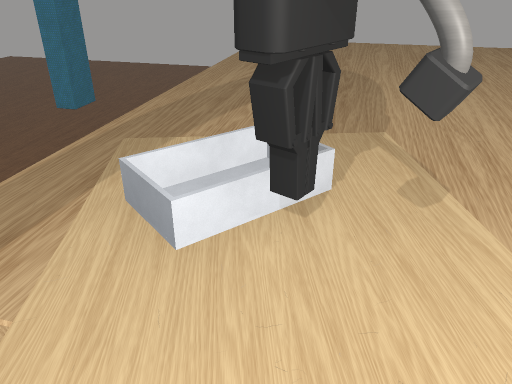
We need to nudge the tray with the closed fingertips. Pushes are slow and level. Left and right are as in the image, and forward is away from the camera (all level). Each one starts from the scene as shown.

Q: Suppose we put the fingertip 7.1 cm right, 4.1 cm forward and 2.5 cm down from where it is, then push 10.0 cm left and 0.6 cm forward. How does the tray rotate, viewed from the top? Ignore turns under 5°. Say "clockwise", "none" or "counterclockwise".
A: counterclockwise

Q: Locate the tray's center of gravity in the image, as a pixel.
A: (230, 180)

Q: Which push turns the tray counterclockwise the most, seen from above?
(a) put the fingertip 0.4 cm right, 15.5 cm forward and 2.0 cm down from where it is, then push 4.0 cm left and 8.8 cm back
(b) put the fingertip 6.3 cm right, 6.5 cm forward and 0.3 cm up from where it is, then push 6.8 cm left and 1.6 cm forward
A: (b)
